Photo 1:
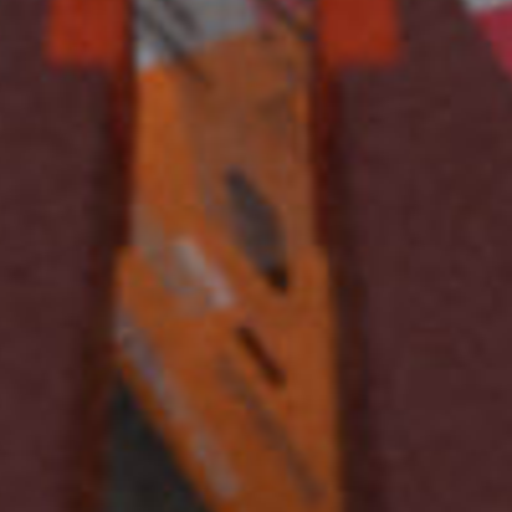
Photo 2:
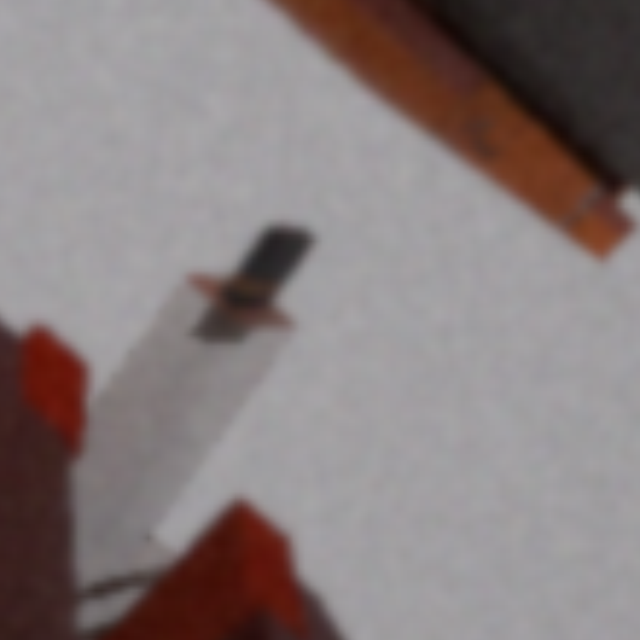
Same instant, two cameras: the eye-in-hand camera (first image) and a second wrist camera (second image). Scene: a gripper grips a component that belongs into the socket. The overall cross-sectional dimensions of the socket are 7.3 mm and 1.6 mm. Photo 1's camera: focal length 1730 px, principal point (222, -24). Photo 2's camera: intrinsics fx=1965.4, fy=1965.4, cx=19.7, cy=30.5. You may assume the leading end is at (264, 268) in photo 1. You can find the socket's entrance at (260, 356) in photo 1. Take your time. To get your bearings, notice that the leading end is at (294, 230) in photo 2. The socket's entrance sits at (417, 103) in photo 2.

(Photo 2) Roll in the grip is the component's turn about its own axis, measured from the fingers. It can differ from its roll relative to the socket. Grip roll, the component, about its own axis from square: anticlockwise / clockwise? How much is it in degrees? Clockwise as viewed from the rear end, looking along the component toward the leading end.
anticlockwise, 29 degrees

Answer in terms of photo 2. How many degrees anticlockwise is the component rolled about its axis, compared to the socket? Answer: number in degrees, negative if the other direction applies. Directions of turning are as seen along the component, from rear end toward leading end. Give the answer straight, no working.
-1

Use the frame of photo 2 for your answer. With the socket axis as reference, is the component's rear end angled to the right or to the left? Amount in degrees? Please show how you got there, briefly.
Leading end at (294, 230)
20 mm back along its center line: (119, 473)
If it were straight, that would be at (83, 448)
The difference has a component of 43.5 px to the right
At about 15.46 px/mm, that's 43.5 / 15.46 = 2.8 mm
Its rear end leans asin(2.8 / 20) = 8° that way, so its leading end points to the left
=> right, 8 degrees

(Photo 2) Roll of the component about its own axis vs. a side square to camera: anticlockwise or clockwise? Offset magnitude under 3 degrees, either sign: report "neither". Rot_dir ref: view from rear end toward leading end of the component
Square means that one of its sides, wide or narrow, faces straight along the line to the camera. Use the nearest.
anticlockwise

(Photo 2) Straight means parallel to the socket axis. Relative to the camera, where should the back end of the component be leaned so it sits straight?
Toward the camera

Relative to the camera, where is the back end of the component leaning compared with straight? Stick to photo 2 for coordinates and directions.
Away from the camera

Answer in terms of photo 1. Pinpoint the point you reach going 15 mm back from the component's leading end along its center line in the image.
(241, 136)

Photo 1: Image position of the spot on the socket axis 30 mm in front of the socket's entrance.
(272, 103)

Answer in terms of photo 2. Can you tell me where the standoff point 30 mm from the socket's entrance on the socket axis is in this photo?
(97, 434)

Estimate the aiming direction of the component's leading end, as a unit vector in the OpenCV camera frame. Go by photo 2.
[0.55, -0.82, -0.17]

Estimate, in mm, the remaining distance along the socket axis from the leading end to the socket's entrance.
11.3 mm

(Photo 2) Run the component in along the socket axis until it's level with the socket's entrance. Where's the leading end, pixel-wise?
(417, 103)

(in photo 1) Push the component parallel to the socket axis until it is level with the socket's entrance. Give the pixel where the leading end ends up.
(260, 356)
